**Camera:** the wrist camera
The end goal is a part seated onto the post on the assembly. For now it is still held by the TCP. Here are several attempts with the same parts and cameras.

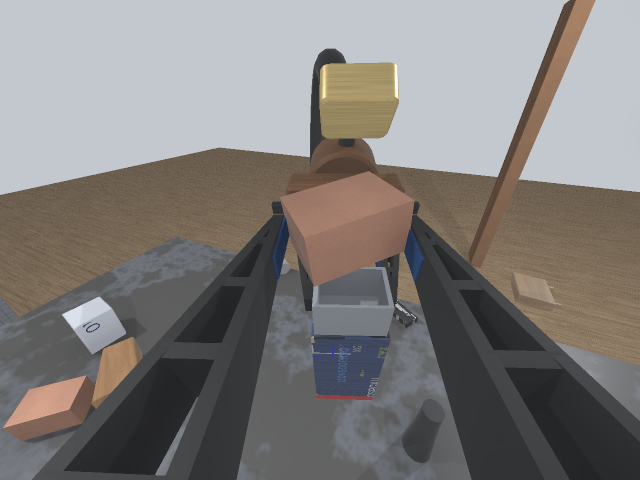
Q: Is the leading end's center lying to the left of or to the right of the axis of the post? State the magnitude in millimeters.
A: left, 3.8 mm

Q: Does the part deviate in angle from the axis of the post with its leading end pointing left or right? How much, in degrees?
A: right, 5 deg

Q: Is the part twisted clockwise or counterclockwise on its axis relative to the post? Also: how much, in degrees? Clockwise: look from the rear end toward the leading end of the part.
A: counterclockwise, 25 deg

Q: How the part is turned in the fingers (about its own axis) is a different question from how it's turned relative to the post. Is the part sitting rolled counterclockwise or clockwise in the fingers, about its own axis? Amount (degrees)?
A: counterclockwise, 25 deg

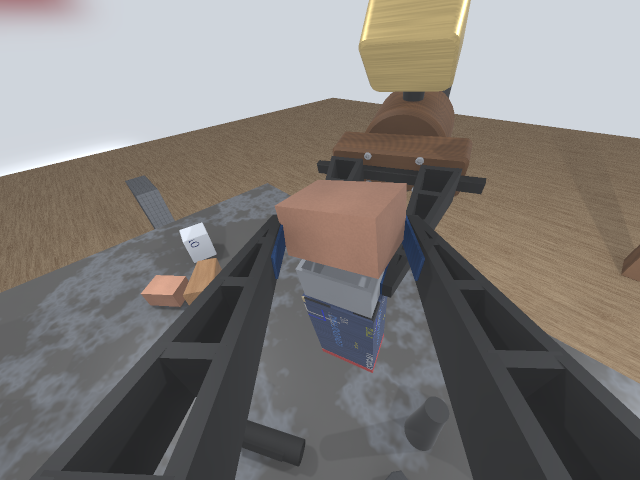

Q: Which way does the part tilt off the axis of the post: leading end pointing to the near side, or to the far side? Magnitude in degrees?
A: near side, 16 deg

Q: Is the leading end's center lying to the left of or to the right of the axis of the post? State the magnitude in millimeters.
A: right, 2.7 mm

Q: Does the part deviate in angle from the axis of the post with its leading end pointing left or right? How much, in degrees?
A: right, 1 deg

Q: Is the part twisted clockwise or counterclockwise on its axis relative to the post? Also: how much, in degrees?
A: clockwise, 5 deg

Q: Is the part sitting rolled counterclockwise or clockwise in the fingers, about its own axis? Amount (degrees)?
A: clockwise, 31 deg

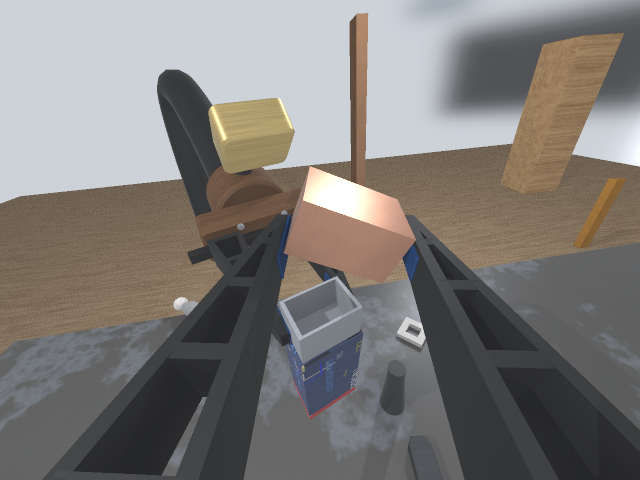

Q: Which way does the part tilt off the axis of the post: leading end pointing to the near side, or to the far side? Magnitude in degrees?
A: near side, 2 deg

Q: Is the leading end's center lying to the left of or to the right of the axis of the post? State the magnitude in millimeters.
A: right, 6.9 mm

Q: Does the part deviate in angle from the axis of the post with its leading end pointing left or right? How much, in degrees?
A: left, 22 deg

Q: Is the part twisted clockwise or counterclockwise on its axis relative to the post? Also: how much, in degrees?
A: clockwise, 32 deg

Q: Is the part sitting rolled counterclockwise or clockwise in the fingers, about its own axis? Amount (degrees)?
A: 0 deg

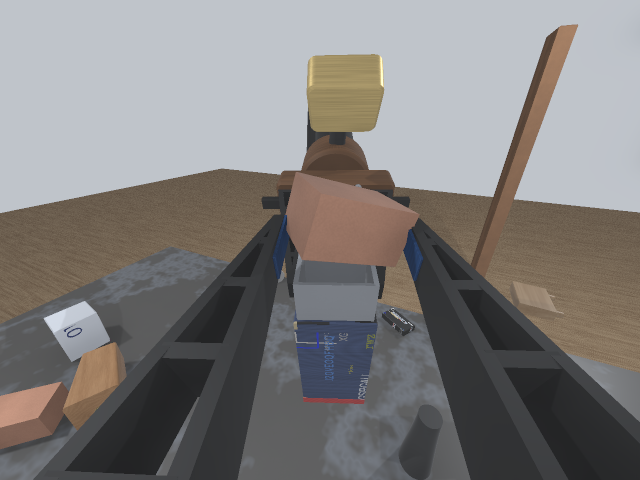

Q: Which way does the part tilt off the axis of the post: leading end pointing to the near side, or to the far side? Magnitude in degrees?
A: near side, 13 deg

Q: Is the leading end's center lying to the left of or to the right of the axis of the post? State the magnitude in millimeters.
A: right, 0.4 mm

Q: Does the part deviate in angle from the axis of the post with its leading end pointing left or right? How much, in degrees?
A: left, 17 deg

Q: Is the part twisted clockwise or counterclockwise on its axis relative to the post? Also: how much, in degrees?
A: counterclockwise, 22 deg

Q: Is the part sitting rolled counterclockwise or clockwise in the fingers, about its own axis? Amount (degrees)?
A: counterclockwise, 23 deg

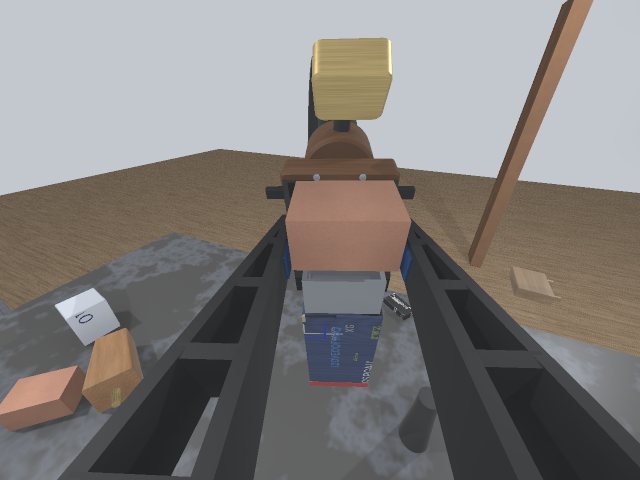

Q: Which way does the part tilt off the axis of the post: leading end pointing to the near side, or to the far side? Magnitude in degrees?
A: 0 deg

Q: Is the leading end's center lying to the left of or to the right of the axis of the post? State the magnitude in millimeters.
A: 0.0 mm

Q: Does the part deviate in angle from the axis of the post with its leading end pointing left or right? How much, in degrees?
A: 0 deg

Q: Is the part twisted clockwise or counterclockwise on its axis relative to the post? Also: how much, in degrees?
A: 0 deg

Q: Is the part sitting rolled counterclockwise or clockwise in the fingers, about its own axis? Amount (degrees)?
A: 0 deg

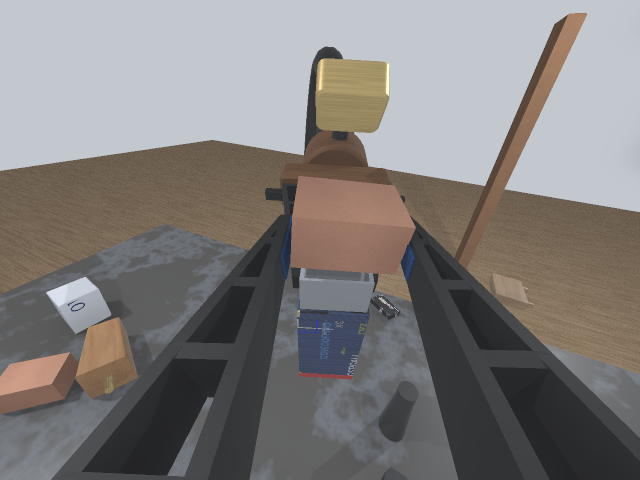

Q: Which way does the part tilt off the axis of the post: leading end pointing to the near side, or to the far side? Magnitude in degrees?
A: 0 deg

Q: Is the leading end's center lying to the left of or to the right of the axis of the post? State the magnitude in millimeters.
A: right, 1.0 mm

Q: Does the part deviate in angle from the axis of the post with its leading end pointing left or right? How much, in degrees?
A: left, 4 deg

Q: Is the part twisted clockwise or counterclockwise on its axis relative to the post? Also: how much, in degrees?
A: counterclockwise, 3 deg

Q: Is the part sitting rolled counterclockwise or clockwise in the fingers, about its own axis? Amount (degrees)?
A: counterclockwise, 2 deg

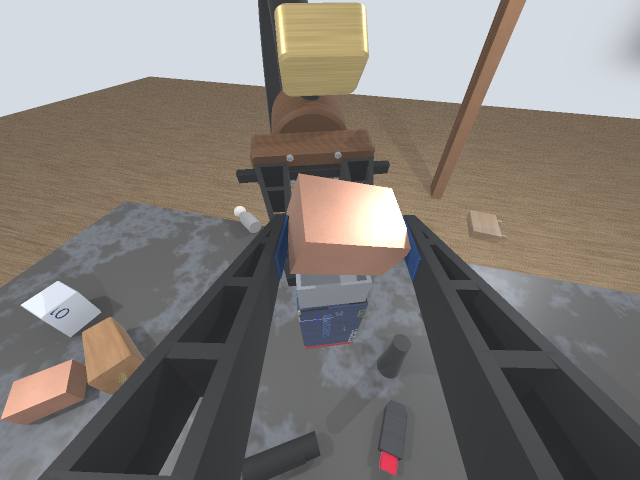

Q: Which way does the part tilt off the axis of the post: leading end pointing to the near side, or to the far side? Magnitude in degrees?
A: far side, 1 deg

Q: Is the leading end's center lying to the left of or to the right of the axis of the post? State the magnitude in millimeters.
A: right, 0.4 mm

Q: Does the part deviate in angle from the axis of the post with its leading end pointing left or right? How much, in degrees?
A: left, 18 deg

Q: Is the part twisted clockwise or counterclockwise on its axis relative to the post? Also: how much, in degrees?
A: counterclockwise, 1 deg

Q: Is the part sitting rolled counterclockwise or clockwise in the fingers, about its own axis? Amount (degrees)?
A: counterclockwise, 9 deg

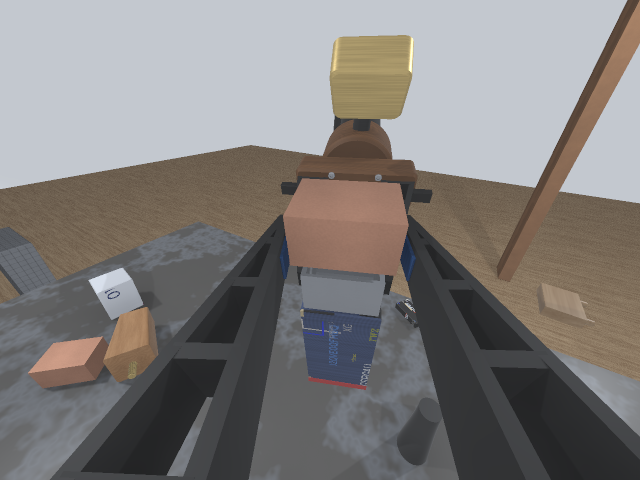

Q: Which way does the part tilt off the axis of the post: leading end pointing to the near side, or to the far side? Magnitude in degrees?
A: 0 deg

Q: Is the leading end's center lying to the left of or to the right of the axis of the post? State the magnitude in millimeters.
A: left, 0.1 mm

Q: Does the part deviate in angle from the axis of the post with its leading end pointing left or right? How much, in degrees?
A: 0 deg

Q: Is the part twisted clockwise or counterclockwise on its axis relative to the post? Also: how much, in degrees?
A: 0 deg

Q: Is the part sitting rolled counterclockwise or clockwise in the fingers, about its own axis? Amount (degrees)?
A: clockwise, 7 deg
